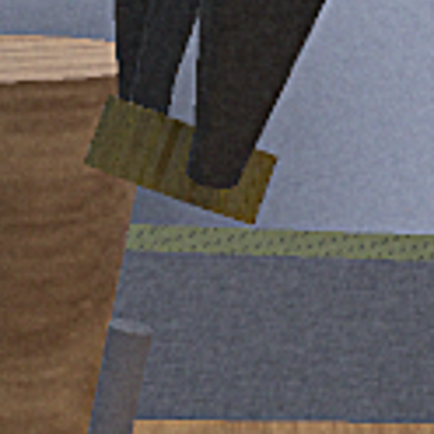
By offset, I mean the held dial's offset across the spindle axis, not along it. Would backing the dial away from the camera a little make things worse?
Yes

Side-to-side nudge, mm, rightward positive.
-2 mm

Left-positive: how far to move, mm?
2 mm

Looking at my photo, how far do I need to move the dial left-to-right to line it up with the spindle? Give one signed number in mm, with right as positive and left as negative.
-2 mm

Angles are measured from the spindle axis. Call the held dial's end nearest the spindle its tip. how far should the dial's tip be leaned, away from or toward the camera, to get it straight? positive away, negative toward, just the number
+12°

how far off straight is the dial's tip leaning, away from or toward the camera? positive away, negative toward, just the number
-12°

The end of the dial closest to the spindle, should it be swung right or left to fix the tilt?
It should be swung right.

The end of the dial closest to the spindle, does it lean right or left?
It leans left.

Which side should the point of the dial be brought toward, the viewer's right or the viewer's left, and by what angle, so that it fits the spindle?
The viewer's right, 9°
